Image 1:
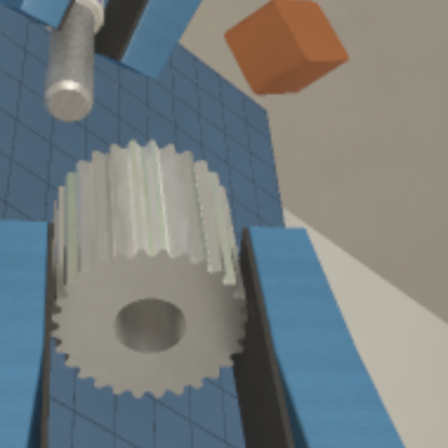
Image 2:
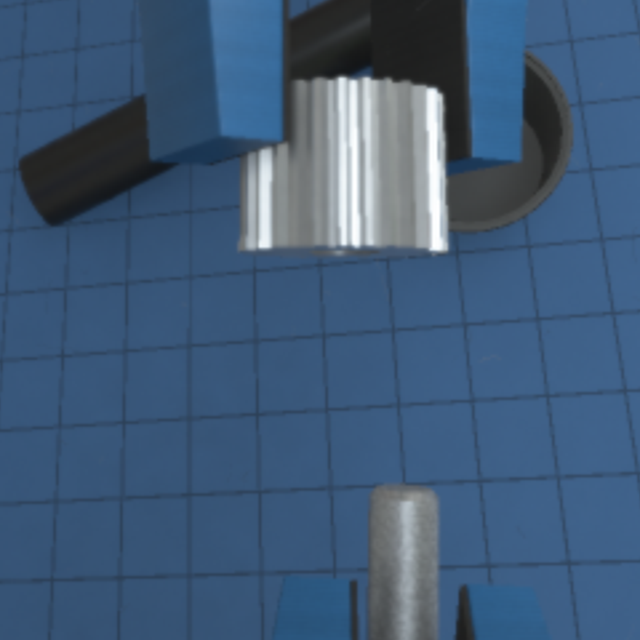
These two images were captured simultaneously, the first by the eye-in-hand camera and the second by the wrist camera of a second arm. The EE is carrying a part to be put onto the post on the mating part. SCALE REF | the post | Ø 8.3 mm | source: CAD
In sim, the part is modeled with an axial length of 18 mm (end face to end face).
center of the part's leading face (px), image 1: (140, 211)
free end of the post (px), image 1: (67, 105)
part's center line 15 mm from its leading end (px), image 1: (148, 302)
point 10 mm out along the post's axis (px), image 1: (65, 146)
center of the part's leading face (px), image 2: (343, 252)
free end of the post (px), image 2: (404, 488)
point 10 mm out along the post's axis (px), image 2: (404, 399)
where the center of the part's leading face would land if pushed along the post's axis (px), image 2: (337, 495)
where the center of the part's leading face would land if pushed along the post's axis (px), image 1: (136, 89)
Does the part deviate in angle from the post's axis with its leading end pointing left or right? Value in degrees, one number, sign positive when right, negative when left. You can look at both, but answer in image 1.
-2
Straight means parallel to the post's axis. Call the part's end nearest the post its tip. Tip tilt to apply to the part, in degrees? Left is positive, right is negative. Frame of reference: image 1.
-2°
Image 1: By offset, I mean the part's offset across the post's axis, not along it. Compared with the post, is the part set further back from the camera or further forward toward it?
Further forward
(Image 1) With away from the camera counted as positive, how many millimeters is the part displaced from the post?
-3.5 mm
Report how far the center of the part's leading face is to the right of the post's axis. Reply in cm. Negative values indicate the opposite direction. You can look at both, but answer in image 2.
-0.76
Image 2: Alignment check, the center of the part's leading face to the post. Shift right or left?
right
